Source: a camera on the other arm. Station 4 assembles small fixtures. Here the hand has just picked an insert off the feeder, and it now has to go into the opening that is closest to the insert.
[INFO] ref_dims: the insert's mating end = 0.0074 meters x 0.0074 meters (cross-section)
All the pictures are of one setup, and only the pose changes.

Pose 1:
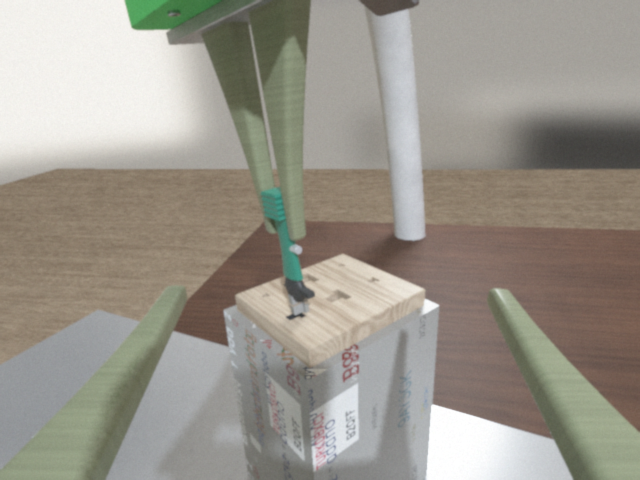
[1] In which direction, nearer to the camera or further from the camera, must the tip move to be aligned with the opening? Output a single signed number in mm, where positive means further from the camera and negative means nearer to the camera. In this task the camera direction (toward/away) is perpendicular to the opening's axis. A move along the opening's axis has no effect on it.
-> -2.4

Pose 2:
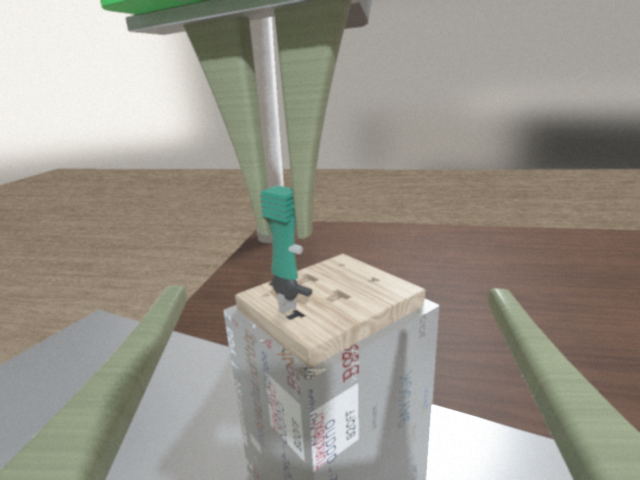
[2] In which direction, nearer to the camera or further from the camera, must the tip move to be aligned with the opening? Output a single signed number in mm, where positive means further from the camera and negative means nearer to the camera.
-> -5.4

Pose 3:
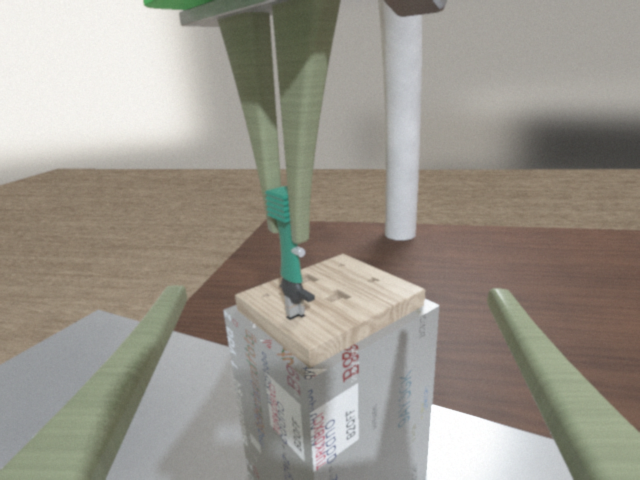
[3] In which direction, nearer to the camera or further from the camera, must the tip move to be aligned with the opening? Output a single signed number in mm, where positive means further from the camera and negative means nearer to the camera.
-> 0.0

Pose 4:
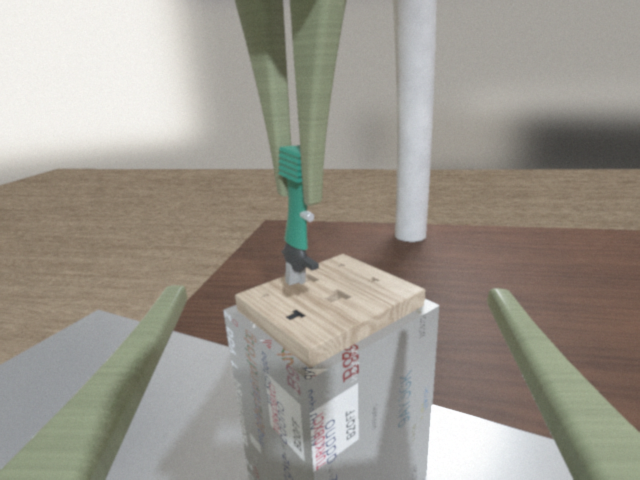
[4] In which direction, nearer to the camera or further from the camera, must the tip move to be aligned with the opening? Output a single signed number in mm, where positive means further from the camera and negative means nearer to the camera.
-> 3.2

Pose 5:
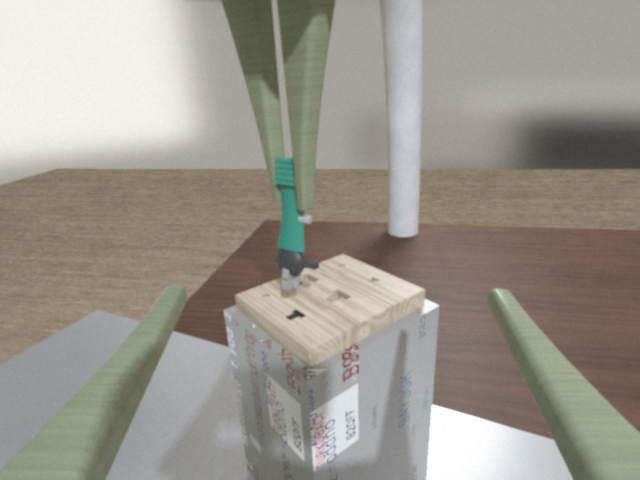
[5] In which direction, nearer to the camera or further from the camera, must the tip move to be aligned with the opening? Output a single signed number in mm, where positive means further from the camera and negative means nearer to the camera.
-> -3.6

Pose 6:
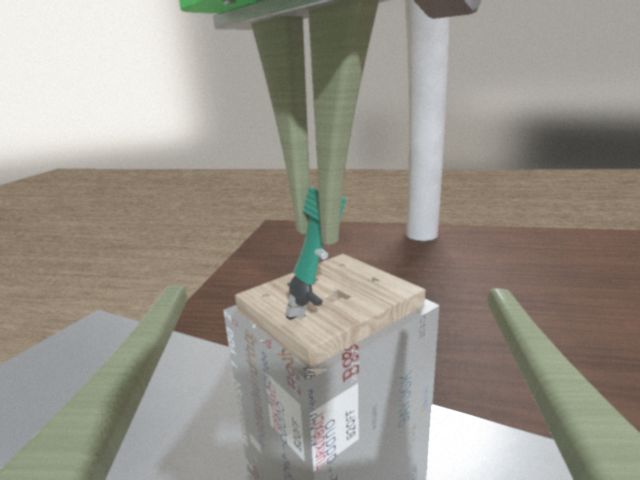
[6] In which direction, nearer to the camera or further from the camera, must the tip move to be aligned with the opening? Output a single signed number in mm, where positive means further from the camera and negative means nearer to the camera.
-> 2.2

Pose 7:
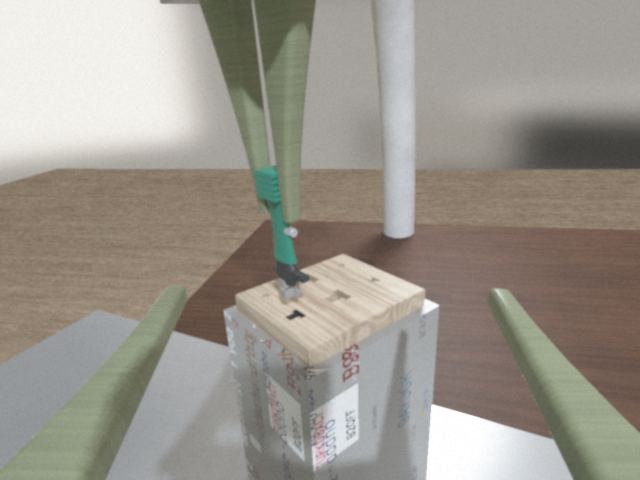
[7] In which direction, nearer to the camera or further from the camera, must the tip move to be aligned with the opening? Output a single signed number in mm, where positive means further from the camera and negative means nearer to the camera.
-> -0.6

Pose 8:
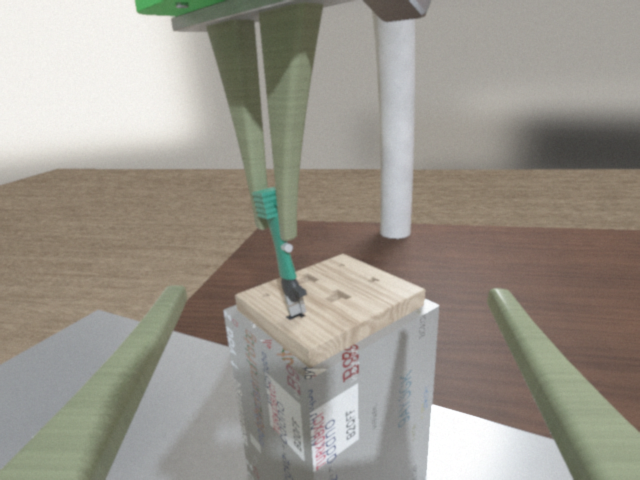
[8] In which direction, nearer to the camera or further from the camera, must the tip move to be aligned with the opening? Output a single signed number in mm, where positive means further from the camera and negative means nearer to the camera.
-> -1.3
